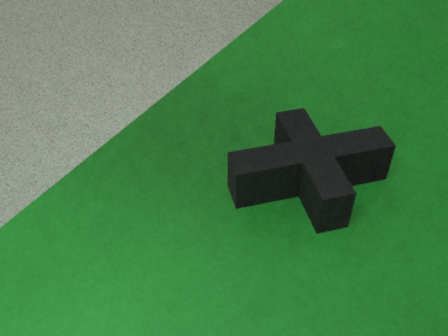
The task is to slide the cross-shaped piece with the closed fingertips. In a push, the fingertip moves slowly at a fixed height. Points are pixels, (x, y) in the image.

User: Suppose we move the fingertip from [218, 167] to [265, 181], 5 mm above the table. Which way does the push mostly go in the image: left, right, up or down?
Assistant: right

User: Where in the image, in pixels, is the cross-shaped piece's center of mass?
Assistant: [309, 166]

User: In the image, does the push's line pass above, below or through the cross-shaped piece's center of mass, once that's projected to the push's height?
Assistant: Below it

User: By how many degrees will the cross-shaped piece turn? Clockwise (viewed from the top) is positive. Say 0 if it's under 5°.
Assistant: -22
